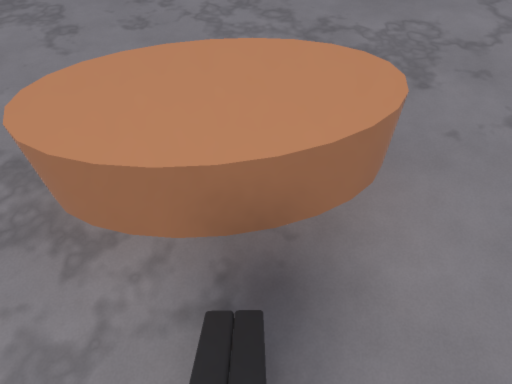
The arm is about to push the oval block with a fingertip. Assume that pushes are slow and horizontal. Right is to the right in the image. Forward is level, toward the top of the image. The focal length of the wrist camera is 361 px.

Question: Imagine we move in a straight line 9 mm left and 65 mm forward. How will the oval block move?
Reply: It slides along with almost no turn.
